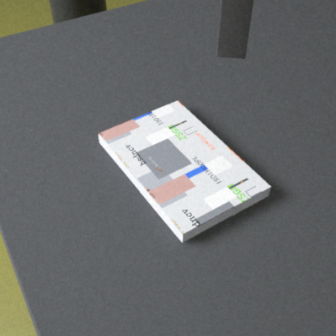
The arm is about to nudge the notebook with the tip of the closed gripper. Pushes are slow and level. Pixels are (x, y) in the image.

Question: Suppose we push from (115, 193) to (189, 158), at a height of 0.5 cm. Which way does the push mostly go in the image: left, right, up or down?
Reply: right

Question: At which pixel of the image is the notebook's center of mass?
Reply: (179, 163)

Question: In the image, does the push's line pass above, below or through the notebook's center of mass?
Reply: Through it

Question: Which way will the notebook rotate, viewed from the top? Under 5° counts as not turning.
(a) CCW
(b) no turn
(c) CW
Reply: b
